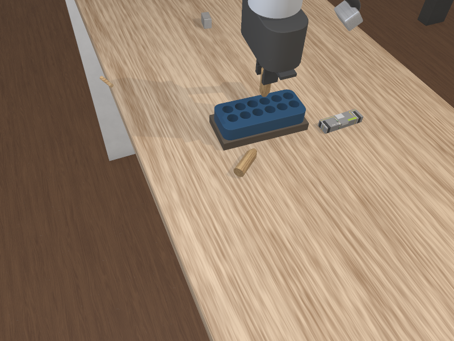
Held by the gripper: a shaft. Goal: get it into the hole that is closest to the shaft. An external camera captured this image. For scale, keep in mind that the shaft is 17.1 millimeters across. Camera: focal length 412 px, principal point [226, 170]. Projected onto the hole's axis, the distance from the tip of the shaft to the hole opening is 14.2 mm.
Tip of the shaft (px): [264, 95]
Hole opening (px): [264, 101]
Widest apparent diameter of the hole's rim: 11 px
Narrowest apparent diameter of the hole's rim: 7 px
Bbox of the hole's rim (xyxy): [259, 97, 270, 104]
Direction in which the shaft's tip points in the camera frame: [-0.01, 0.58, 0.81]
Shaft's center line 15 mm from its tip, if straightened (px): [265, 87]
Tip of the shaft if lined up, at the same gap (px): [265, 94]
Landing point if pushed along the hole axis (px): [263, 102]
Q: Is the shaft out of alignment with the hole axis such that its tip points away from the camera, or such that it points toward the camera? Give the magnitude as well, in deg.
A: Unclear from this view: probably between 12.0 degrees toward and 17.0 degrees away. I'd look again from closer, or from another side.
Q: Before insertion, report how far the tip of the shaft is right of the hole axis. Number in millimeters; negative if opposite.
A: -2.0
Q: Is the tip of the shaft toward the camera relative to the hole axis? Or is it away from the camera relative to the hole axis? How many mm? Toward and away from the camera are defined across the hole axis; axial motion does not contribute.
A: Hard to tell from this view: somewhere between 7.0 mm toward and 4.0 mm away. I'd look again from closer, or from another side.
